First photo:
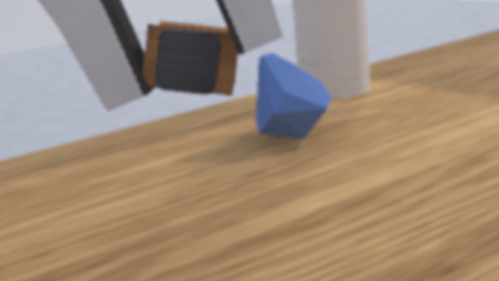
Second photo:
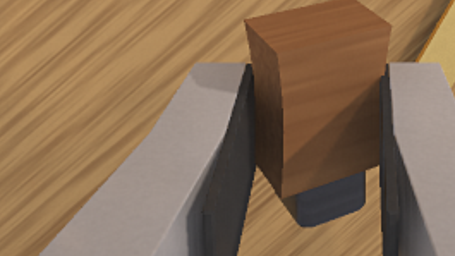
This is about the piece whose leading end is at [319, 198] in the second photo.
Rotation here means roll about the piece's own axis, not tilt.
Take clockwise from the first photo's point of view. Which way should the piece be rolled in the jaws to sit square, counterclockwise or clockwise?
Counterclockwise
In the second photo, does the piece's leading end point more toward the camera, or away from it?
Away
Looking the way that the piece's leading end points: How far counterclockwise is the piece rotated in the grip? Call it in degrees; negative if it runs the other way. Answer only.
29
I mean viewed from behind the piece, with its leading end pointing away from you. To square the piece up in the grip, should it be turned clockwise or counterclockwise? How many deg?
Clockwise, 29 degrees
